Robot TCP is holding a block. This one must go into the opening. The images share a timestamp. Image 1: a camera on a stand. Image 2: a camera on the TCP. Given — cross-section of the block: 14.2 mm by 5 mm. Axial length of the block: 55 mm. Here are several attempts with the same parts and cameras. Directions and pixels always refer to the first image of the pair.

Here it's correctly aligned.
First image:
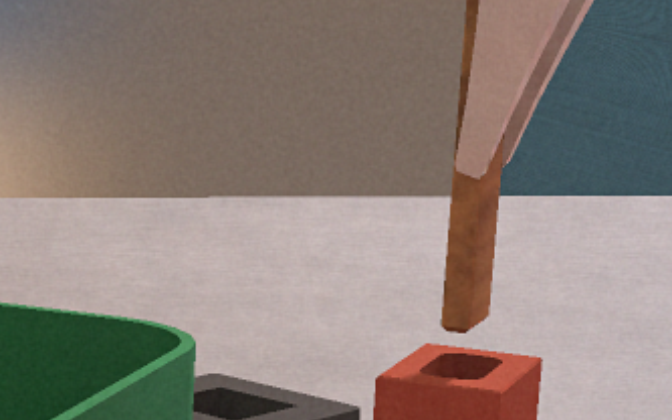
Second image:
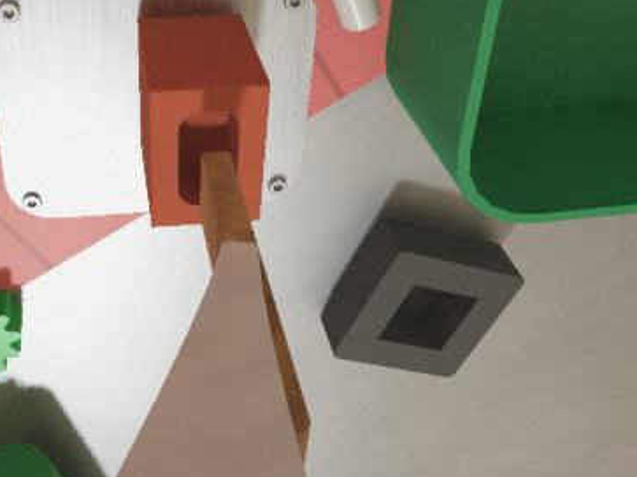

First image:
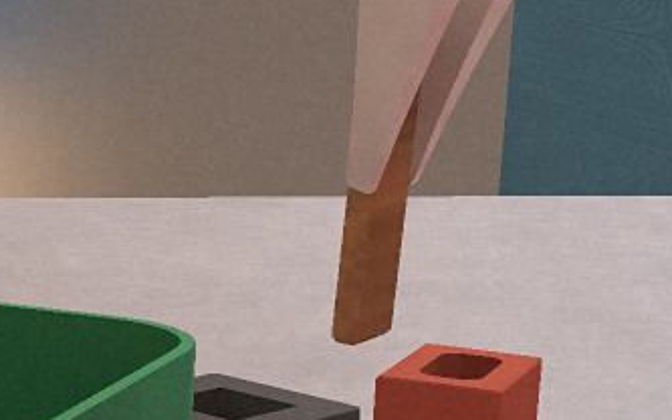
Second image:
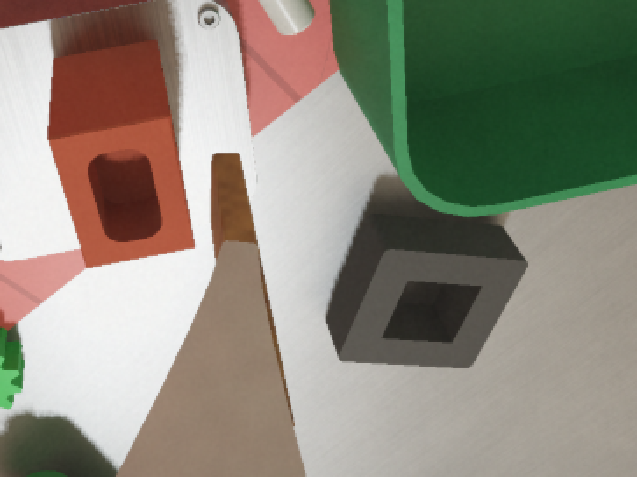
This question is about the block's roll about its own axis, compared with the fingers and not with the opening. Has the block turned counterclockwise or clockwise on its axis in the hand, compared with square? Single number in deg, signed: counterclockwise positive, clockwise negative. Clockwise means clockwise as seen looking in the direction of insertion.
0.0

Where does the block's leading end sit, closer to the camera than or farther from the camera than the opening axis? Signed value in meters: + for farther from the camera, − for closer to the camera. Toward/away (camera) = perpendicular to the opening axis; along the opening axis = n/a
+0.0032

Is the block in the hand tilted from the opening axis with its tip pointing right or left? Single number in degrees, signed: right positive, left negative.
-2.7

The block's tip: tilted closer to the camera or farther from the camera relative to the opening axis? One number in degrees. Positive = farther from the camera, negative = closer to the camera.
+1.6

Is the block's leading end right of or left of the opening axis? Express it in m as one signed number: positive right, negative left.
-0.0171

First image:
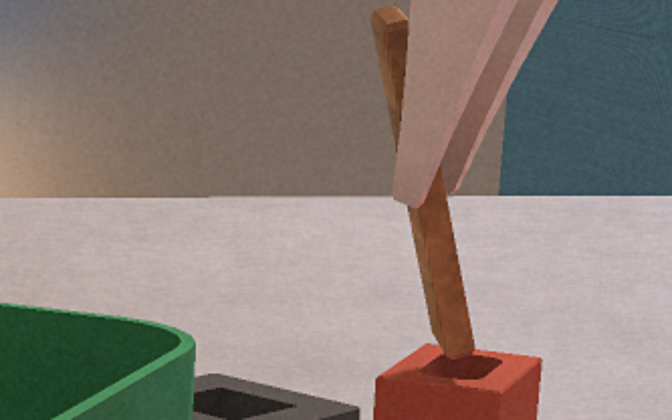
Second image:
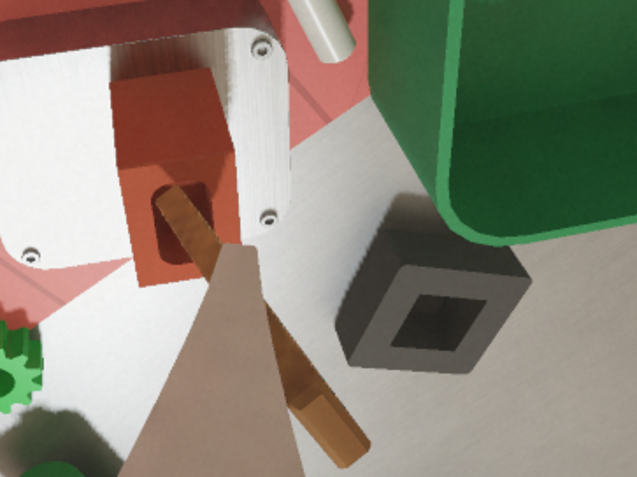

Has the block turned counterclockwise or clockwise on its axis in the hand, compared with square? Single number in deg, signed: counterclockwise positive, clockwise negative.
+30.4

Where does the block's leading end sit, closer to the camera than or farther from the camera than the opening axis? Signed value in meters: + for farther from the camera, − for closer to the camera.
-0.0054

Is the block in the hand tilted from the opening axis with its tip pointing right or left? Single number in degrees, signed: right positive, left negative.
+14.6

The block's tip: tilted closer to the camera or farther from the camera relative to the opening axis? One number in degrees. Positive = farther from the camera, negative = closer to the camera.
+8.9

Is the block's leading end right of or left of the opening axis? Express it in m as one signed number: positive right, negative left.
-0.0014
